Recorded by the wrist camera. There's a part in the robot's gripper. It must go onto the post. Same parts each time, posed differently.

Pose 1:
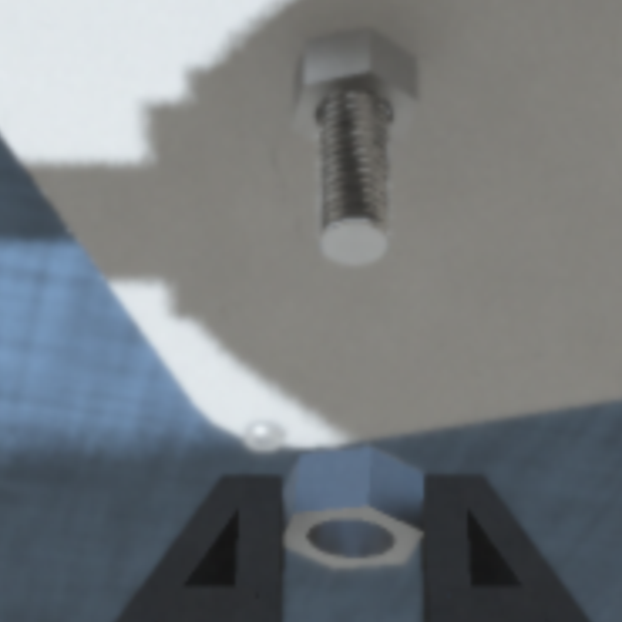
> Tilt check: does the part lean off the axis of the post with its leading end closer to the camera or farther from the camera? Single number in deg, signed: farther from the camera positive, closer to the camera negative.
-2
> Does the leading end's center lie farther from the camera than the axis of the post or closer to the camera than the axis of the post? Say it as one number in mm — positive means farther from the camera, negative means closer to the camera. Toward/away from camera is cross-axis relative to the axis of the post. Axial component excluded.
0.0
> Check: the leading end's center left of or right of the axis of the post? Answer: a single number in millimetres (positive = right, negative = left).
0.1
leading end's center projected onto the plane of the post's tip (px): (355, 244)
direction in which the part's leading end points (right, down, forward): [0.06, -0.89, 0.45]

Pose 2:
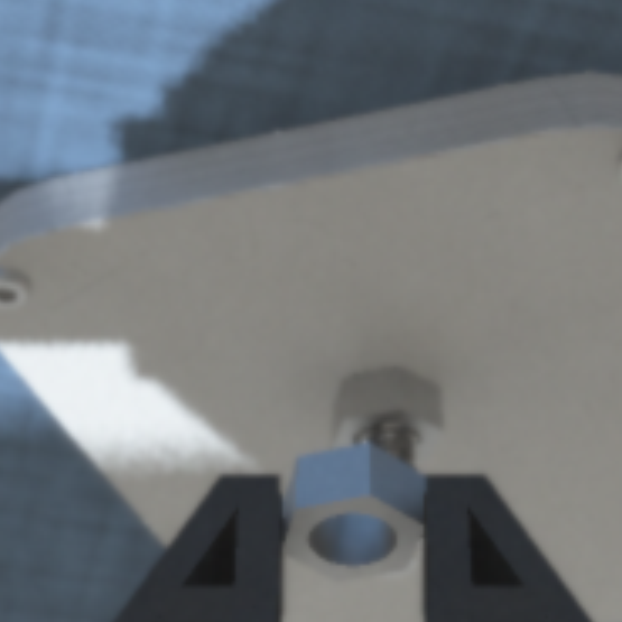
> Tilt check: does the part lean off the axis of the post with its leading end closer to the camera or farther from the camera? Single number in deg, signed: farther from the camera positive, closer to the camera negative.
8
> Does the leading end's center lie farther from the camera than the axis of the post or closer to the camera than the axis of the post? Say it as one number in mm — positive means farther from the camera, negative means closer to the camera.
-32.6
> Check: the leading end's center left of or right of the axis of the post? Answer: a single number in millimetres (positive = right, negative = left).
-2.9
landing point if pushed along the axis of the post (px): (352, 369)
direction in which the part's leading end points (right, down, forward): [0.00, -0.80, 0.60]

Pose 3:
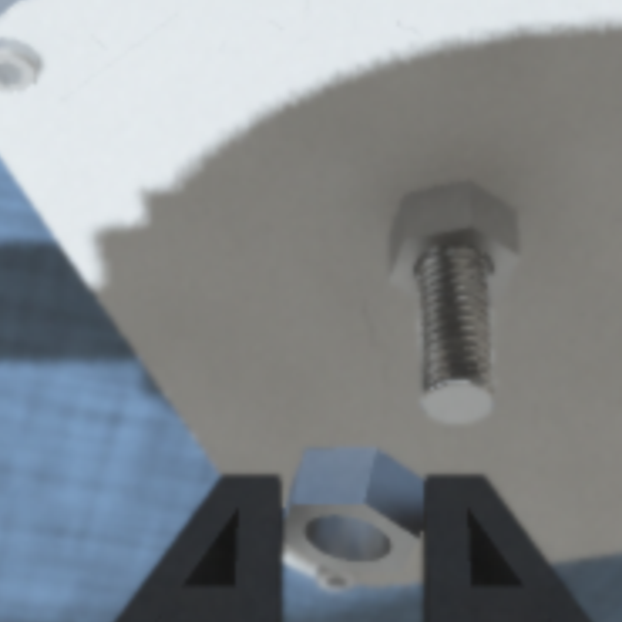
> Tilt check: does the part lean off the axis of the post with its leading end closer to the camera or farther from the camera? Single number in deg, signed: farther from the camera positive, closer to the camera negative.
0
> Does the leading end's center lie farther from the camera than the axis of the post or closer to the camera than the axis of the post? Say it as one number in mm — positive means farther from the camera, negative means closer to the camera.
-2.7
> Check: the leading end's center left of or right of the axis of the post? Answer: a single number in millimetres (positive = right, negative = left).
-7.6
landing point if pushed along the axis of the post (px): (360, 386)
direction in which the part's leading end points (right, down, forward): [0.19, -0.85, 0.50]

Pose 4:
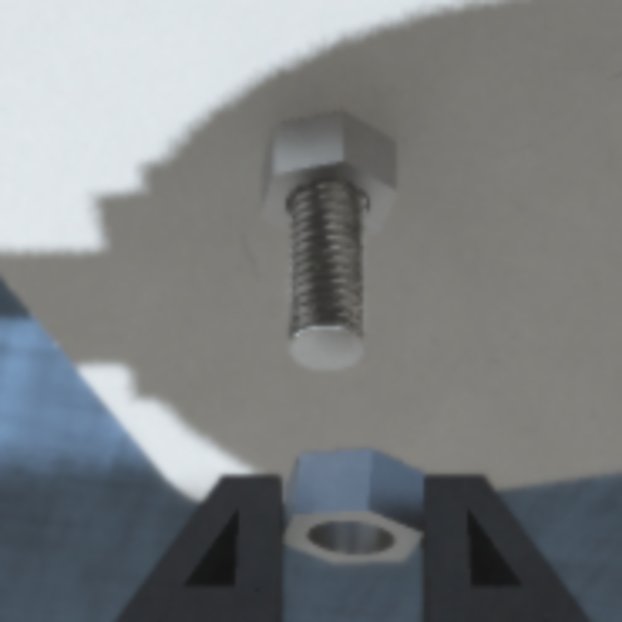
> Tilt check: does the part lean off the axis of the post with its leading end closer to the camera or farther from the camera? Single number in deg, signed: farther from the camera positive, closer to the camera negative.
-5
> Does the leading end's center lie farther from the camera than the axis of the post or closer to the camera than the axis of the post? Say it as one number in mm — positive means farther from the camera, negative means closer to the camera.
5.1
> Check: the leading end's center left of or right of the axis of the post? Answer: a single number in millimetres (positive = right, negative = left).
2.2
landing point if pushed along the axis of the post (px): (355, 386)
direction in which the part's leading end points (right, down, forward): [0.07, -0.92, 0.39]

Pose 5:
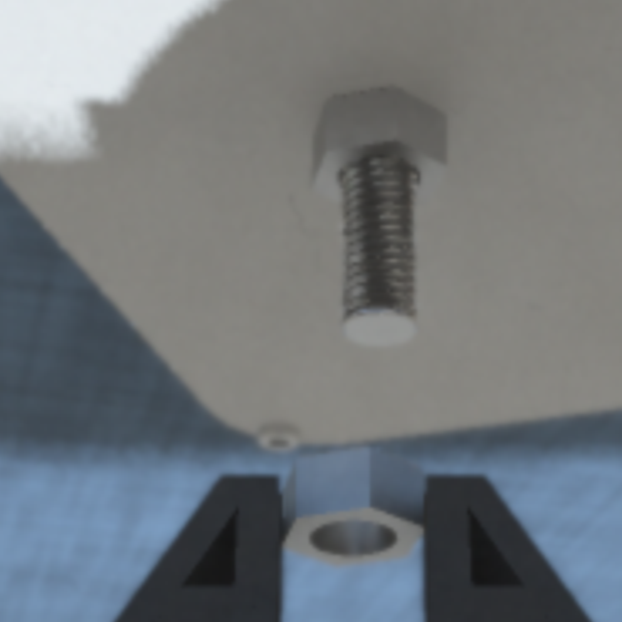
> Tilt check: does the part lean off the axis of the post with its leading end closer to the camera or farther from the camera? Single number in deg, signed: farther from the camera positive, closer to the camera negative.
3
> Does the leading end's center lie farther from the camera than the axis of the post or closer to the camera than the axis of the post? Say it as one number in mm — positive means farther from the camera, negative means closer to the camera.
2.2
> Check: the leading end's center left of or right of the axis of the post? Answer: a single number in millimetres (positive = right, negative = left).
-2.1
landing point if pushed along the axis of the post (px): (352, 344)
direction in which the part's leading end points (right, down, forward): [-0.01, -0.91, 0.41]

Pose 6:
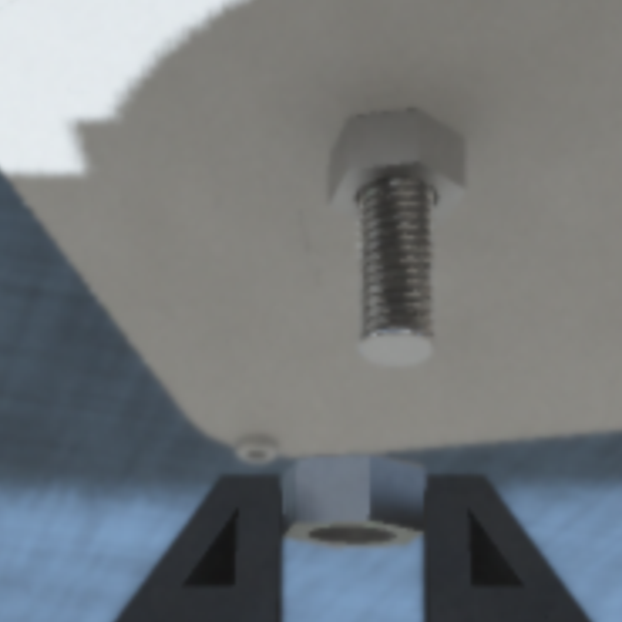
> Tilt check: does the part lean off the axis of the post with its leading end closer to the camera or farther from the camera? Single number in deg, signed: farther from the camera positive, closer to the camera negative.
-10
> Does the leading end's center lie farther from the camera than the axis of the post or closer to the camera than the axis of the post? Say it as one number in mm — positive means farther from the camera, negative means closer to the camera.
0.5
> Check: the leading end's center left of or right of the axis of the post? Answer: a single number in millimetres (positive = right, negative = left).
-3.2
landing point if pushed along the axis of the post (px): (354, 353)
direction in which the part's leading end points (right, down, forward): [0.03, -0.98, 0.21]

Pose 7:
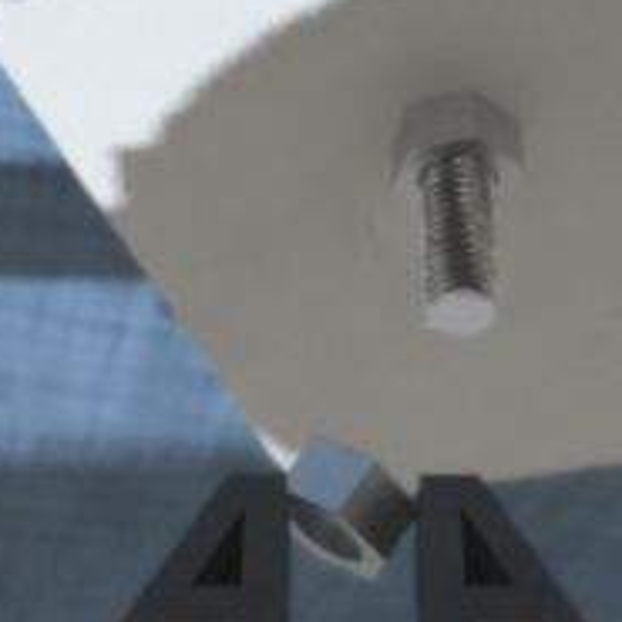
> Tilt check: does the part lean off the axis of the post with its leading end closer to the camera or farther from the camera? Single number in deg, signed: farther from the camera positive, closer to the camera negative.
-4
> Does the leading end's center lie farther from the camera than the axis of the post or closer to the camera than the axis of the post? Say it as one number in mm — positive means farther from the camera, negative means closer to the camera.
-0.6
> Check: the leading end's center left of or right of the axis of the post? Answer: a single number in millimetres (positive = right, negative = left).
-7.8
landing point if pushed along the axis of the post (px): (362, 313)
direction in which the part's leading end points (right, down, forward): [0.54, -0.77, 0.33]

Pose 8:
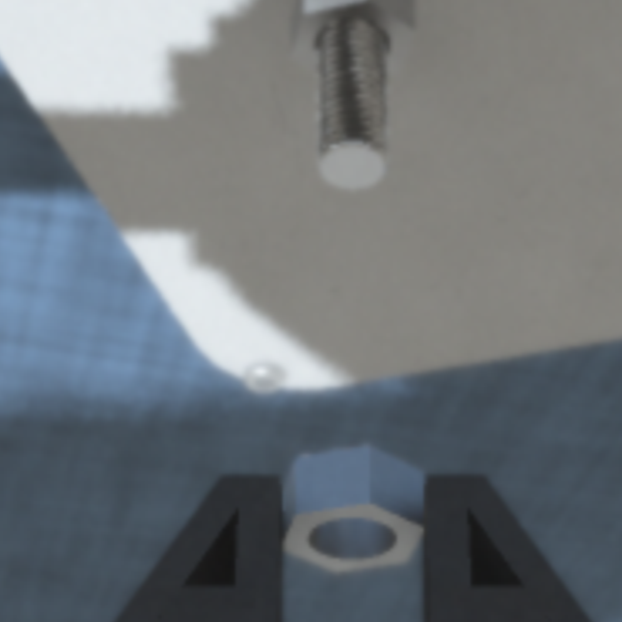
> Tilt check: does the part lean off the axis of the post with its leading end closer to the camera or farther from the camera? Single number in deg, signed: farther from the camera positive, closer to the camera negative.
0
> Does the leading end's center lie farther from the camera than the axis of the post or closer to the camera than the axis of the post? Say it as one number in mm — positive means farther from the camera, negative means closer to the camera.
0.0
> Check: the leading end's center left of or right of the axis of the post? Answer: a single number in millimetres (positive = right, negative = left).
0.0
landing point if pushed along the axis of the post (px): (352, 168)
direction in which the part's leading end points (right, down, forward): [0.00, -0.88, 0.48]
